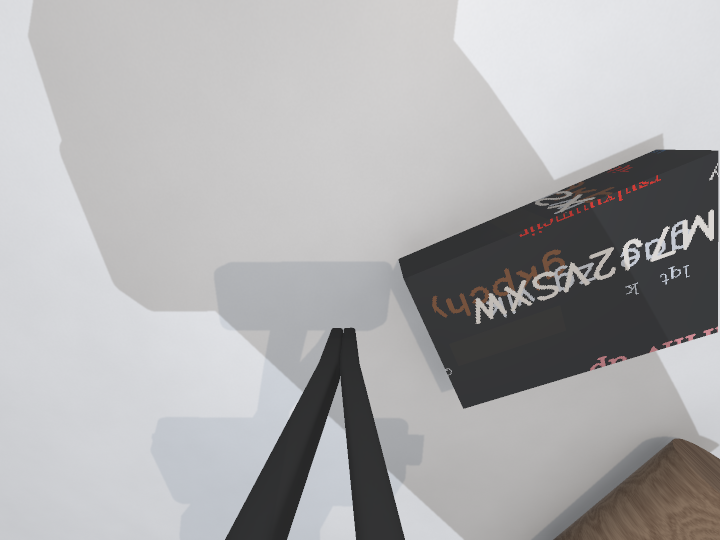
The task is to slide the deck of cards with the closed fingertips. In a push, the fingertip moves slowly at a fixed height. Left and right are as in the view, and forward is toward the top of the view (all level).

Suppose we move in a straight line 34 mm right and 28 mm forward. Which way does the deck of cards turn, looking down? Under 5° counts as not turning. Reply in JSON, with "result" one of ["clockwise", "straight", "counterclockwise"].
{"result": "clockwise"}
